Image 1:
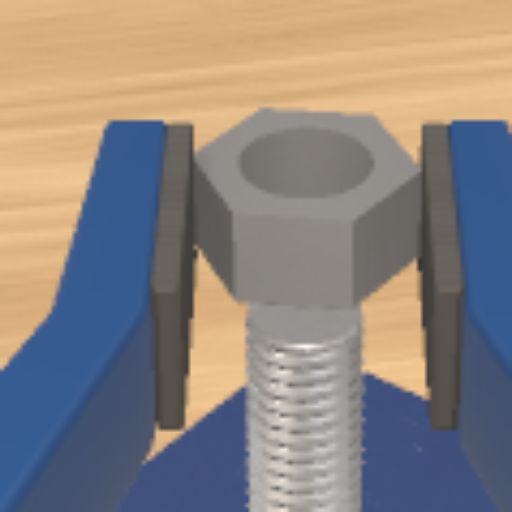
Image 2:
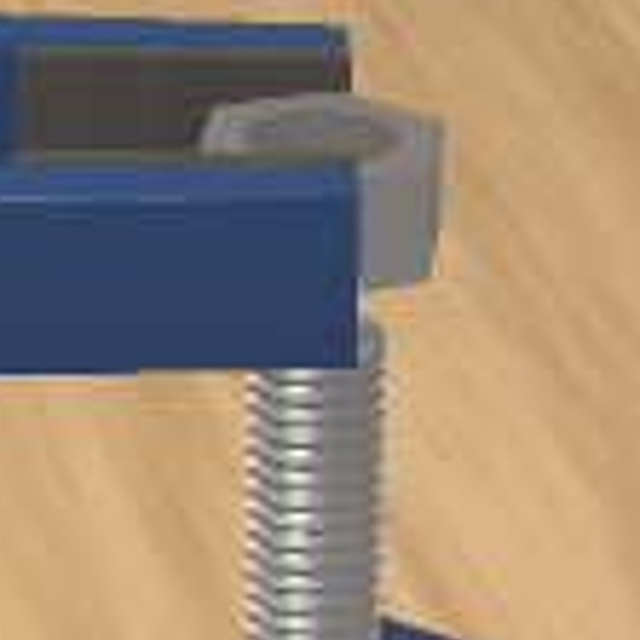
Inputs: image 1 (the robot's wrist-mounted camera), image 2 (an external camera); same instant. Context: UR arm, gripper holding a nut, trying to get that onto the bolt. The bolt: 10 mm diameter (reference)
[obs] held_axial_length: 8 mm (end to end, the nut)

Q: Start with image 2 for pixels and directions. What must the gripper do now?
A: It's lined up and straight, so slide it straight on.
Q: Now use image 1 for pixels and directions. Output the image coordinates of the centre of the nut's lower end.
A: (306, 251)
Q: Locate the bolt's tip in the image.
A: (304, 312)
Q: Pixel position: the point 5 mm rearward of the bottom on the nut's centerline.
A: (305, 199)
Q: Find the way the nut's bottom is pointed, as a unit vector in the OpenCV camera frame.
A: [0.00, 0.87, 0.49]
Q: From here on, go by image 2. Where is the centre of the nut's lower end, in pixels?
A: (319, 252)
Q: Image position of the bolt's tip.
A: (316, 330)
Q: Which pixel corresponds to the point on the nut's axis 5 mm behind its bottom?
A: (320, 184)
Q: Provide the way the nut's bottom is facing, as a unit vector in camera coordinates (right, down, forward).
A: [-0.04, 0.90, 0.44]
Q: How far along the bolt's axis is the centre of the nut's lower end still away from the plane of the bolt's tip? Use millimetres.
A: 5.9 mm
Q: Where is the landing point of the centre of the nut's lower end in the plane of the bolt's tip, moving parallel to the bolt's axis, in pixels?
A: (317, 331)
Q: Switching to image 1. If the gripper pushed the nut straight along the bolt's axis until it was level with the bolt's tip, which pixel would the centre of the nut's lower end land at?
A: (306, 311)
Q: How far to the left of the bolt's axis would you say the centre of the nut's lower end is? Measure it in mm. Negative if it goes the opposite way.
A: -0.1
